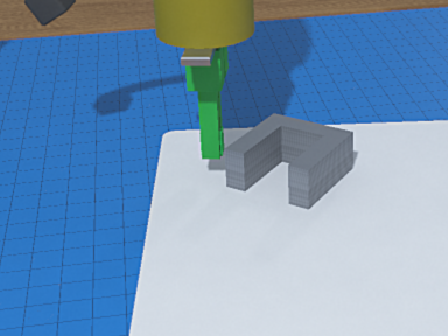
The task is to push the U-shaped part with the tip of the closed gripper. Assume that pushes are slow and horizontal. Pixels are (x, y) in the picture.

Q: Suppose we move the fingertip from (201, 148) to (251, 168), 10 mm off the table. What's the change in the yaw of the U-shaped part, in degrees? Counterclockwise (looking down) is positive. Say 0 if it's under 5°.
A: 18
